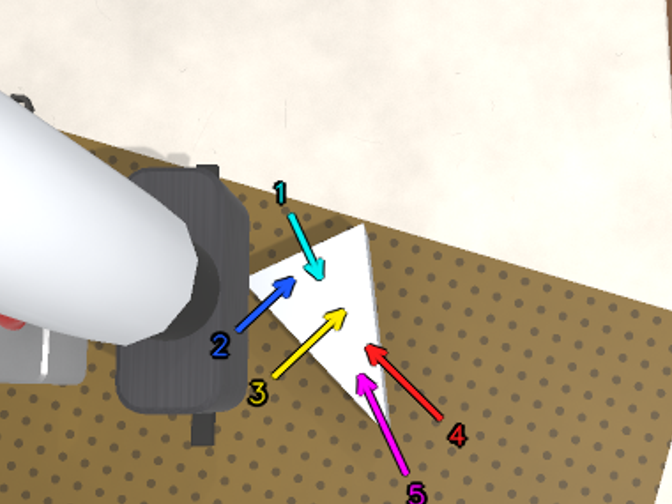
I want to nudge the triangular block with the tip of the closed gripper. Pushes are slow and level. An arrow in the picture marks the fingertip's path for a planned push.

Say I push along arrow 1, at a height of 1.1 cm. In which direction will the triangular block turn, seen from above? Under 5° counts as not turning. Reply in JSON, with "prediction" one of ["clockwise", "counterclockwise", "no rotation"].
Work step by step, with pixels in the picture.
The push goes from [291, 215] to [319, 276].
In the picture, it goes mostly down.
The center of mass is at [334, 315].
The push's line passes through the center of mass.
Pushing down, through the center of mass, slides it with almost no turn.
Answer: {"prediction": "no rotation"}
